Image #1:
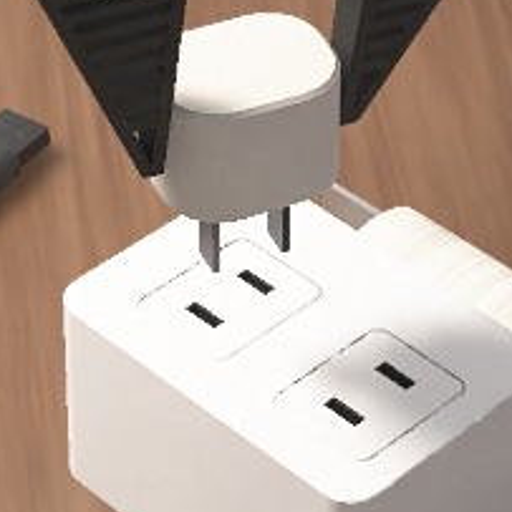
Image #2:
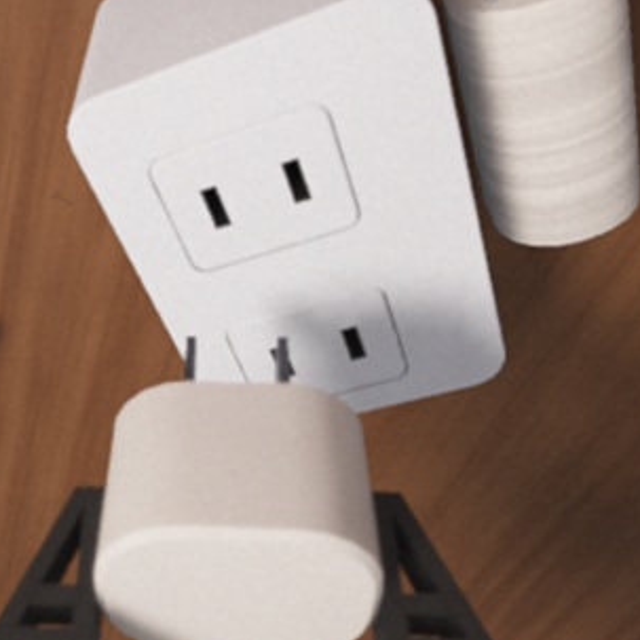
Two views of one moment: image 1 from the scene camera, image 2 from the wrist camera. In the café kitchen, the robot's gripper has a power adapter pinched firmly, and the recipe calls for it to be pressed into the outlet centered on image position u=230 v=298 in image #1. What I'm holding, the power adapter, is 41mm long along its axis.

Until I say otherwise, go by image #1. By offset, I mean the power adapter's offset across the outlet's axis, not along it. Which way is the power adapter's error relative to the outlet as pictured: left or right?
Right
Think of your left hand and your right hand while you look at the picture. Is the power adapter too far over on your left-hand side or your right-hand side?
It's too far over on the right-hand side.
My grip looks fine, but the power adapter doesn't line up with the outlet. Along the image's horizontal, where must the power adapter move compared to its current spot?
To the left of it.
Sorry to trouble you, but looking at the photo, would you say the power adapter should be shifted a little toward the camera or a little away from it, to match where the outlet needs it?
away
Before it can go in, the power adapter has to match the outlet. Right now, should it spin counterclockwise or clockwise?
counterclockwise
